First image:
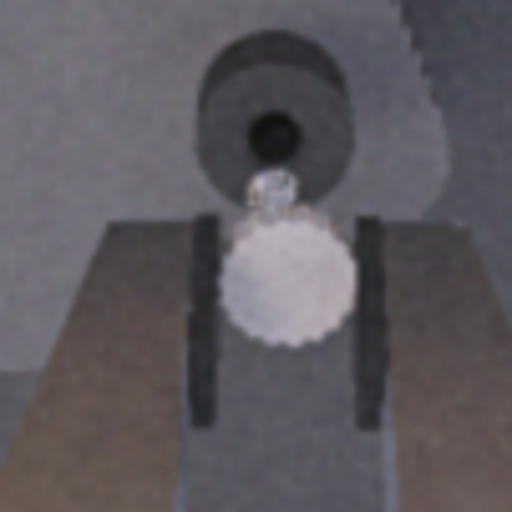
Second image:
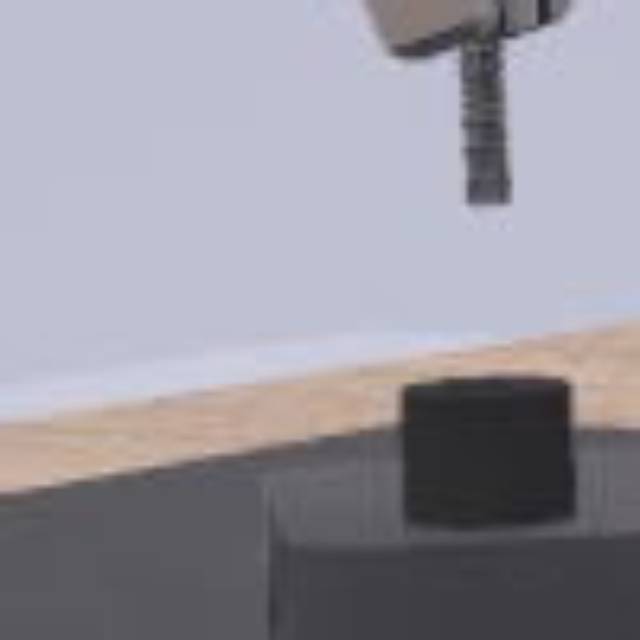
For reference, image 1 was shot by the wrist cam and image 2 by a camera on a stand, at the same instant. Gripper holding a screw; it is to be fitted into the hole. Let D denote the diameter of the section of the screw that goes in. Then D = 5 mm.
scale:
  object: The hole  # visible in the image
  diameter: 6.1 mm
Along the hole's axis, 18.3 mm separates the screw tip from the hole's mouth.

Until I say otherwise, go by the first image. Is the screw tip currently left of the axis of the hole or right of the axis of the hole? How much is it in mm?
left, 0.4 mm
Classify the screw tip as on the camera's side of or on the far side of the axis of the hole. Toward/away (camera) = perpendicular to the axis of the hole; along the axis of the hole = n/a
camera's side
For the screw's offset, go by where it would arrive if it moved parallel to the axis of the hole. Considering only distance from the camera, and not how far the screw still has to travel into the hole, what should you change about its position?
Move it farther from the camera
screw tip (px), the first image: [273, 192]
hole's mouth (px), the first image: [274, 140]
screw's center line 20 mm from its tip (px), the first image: [287, 278]
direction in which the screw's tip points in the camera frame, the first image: [-0.07, -0.43, 0.90]
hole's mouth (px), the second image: [484, 385]
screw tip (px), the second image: [489, 203]
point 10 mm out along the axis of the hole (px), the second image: [480, 286]
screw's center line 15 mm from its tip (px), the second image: [480, 53]
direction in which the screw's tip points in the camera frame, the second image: [0.06, 0.97, 0.22]
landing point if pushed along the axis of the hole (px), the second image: [497, 385]
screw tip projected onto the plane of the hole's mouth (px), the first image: [271, 129]
